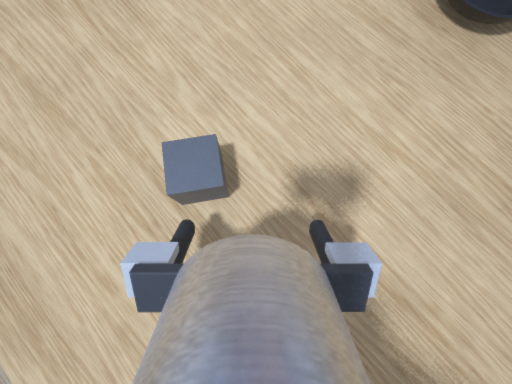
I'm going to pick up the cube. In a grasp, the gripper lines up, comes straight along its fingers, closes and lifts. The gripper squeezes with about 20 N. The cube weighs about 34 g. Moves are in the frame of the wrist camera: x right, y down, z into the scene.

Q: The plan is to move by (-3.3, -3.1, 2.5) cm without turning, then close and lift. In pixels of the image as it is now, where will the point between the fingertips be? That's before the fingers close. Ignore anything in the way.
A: (201, 173)

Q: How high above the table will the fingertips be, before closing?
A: 1.9 cm

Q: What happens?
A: It's held firmly, and lifts cleanly.

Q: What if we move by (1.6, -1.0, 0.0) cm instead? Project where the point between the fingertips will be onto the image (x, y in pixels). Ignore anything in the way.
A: (280, 209)

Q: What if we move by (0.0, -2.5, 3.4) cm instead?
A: (253, 184)
